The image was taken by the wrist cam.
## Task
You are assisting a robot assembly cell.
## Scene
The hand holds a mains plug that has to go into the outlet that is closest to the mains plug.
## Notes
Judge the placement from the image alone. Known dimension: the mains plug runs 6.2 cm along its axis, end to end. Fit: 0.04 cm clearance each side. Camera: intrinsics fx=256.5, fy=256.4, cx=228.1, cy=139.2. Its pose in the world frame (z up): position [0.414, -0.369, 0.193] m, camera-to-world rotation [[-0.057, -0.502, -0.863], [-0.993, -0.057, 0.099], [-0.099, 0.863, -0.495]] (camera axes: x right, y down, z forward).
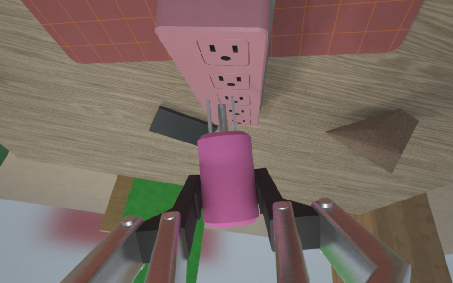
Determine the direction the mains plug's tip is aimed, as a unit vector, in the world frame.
[0.38, 0.16, -0.91]
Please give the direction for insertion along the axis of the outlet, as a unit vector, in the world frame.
[0.35, 0.00, -0.94]
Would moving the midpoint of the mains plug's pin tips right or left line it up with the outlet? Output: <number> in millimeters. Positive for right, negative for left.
0.0
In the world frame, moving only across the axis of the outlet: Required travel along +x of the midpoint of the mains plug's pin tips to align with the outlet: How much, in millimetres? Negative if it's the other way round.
-4.8
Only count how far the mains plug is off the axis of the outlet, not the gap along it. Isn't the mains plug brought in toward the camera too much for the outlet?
Yes
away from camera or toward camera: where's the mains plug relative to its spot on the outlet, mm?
toward camera, 5.2 mm
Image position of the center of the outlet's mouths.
(224, 53)
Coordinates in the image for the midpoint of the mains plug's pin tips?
(220, 101)
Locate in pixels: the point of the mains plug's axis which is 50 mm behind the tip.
(229, 196)
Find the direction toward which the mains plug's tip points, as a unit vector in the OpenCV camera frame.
[-0.09, -0.99, 0.14]
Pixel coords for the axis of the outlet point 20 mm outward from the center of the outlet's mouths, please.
(222, 86)
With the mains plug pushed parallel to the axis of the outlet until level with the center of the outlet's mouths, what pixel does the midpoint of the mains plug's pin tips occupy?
(225, 49)
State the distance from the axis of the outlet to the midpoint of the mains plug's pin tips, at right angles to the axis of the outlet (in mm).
5.2 mm
